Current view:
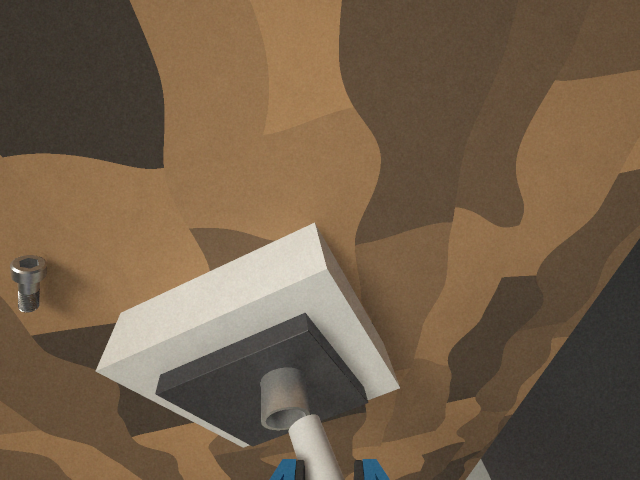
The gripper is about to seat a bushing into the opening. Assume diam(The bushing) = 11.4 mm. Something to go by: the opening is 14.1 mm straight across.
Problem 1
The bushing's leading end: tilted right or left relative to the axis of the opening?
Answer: left
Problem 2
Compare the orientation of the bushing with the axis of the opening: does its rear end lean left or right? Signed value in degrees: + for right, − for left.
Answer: 14
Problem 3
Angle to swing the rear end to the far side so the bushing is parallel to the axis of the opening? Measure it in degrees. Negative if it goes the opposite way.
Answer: 2
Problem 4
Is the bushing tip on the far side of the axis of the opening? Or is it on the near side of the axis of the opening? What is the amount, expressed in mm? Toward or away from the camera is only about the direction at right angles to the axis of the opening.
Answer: 0 mm
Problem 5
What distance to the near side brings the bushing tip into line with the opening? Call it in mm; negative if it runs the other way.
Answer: 0
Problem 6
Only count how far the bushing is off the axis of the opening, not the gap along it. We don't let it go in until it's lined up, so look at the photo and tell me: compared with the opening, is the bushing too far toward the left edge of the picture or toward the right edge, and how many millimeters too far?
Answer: Toward the right edge, 6 mm
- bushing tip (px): [304, 425]
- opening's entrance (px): [285, 419]
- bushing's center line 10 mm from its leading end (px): [315, 455]
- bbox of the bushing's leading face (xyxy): [288, 414, 319, 435]
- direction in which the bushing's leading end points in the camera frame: [-0.40, -0.53, 0.75]
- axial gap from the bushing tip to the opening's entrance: 3 mm
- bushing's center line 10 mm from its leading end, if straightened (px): [307, 458]
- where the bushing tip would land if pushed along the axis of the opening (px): [303, 415]
